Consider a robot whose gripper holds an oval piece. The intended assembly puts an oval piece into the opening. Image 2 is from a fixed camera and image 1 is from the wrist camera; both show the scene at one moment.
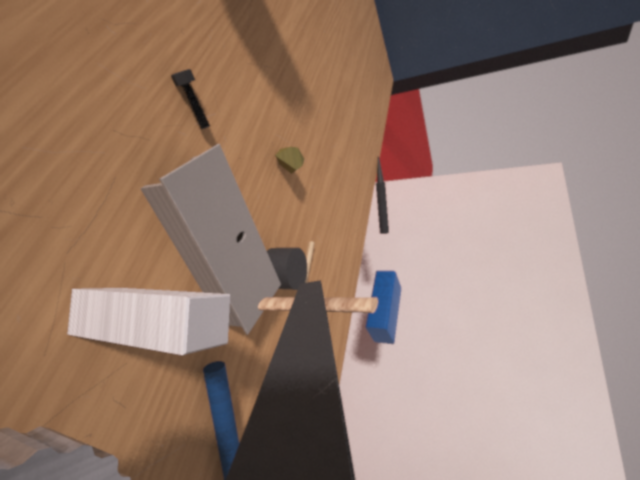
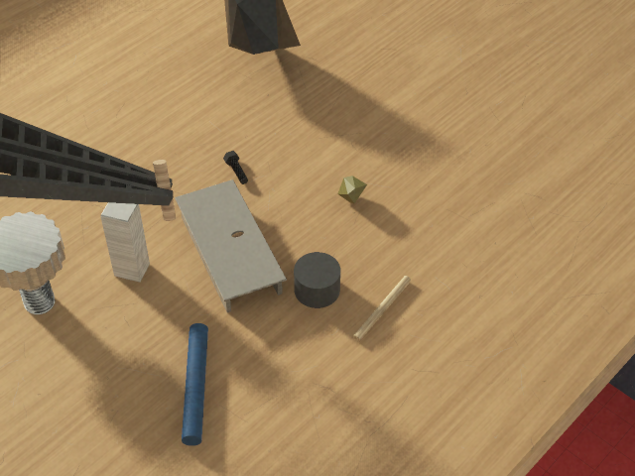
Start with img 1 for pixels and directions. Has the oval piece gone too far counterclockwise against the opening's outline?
No
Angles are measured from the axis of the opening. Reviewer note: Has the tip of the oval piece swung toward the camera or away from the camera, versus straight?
The tip has swung 3° away from the camera.
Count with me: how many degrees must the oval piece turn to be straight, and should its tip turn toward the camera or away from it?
3 degrees, toward the camera.
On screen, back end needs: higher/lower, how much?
Lower, 3°
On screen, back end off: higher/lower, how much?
Higher, 3°
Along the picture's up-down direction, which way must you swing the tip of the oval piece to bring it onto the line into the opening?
Upward
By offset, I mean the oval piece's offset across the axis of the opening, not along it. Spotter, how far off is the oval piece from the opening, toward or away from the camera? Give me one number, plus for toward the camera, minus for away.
+32 mm
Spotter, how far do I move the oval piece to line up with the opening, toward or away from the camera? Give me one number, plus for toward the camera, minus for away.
-32 mm
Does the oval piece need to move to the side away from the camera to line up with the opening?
Yes
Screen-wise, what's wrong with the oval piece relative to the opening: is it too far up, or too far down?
It's too far down on the screen.
